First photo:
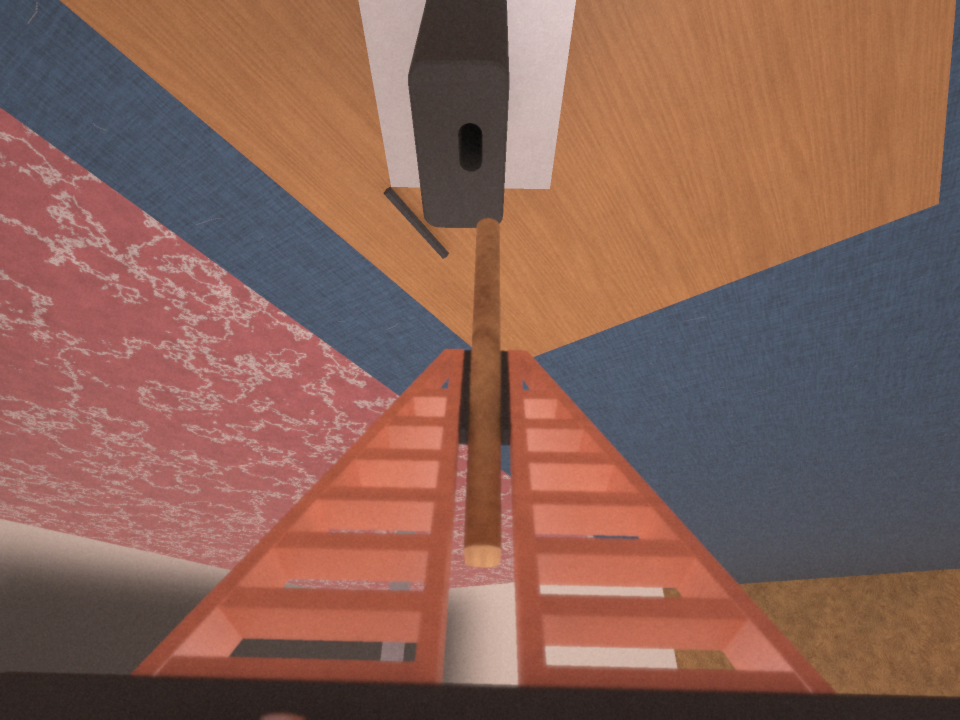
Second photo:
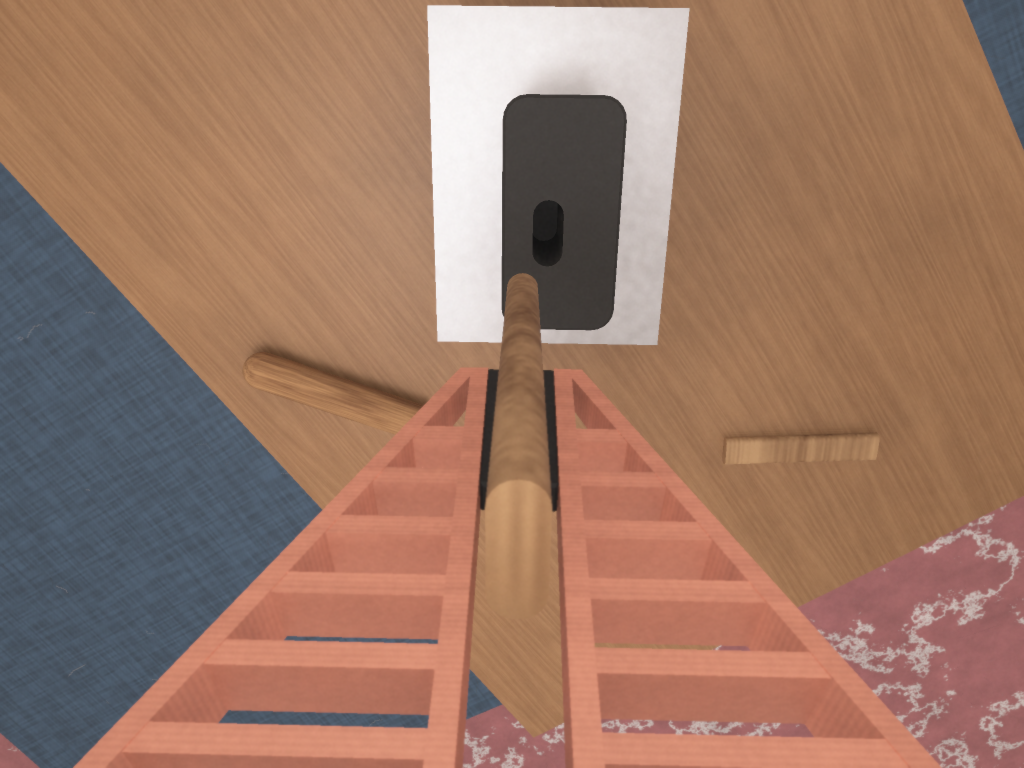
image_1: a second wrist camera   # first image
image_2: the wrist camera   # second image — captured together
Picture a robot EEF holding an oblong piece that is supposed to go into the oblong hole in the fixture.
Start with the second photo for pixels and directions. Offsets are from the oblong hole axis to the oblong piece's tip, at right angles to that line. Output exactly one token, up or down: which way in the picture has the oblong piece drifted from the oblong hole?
down
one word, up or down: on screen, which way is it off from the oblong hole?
down
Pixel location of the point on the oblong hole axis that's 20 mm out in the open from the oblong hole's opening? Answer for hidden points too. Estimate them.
[550, 249]
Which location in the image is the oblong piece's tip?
[522, 311]
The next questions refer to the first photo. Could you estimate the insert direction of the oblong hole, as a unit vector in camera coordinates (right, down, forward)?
[0.02, -0.81, 0.58]
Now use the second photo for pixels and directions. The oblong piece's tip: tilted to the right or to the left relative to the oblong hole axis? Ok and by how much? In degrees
0°
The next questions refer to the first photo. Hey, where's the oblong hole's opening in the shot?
[470, 148]
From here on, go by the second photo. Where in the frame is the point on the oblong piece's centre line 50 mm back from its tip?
[520, 424]
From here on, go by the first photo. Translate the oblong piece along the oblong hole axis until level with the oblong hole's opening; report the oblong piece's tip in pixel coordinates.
[489, 132]
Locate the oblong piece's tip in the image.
[487, 242]
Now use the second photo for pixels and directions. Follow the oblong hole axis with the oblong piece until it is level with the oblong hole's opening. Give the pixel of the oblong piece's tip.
[523, 254]
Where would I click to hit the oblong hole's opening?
[547, 233]
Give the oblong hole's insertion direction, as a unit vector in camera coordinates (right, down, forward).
[0.02, -0.38, 0.93]
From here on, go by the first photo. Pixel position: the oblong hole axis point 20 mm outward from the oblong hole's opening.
[468, 183]
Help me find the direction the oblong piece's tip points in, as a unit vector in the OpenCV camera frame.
[0.02, -0.81, 0.58]
